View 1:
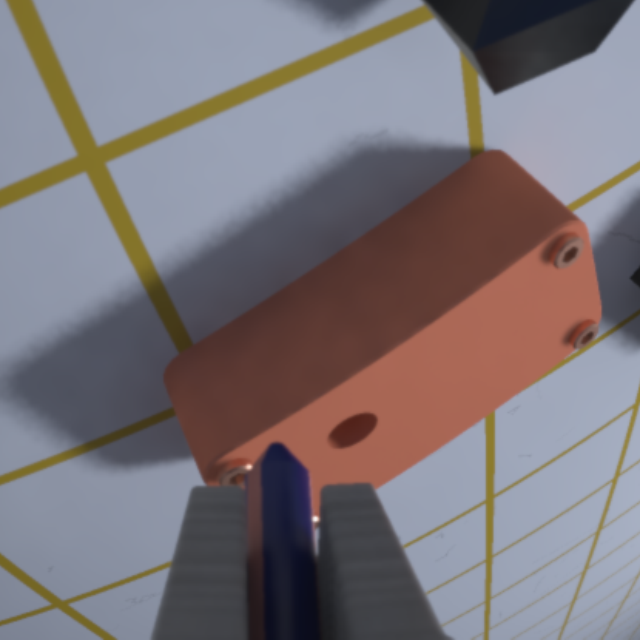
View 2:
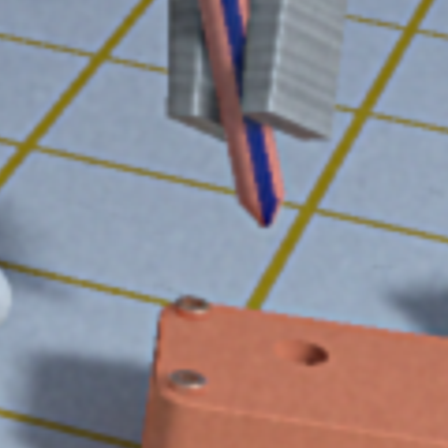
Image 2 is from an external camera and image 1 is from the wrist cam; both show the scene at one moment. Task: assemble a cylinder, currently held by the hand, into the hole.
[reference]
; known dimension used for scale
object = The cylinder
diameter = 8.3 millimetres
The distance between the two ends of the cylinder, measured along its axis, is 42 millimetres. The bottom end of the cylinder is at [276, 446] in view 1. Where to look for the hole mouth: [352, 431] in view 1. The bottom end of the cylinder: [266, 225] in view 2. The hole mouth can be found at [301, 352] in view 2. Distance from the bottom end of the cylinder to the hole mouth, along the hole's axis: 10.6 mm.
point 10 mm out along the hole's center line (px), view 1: [380, 477]
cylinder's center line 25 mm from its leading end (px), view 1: [283, 621]
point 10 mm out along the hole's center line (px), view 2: [309, 297]
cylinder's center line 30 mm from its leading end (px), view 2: [234, 56]
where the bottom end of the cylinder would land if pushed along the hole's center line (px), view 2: [258, 281]
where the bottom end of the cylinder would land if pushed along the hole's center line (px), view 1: [247, 388]
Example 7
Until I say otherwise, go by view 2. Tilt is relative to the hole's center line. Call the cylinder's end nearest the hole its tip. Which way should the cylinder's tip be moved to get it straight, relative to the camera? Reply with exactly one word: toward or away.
away
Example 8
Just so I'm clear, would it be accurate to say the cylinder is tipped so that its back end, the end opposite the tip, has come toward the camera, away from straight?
No
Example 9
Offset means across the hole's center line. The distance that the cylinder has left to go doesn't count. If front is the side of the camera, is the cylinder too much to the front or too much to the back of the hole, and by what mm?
Too much to the back, 25 mm.
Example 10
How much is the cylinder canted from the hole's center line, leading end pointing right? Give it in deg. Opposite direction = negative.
18.4
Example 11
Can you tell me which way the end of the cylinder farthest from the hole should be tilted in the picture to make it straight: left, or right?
Right
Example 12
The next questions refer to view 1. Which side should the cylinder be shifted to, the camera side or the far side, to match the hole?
The far side, 25 mm.
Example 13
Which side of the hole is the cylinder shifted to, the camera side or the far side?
The camera side, 25 mm.
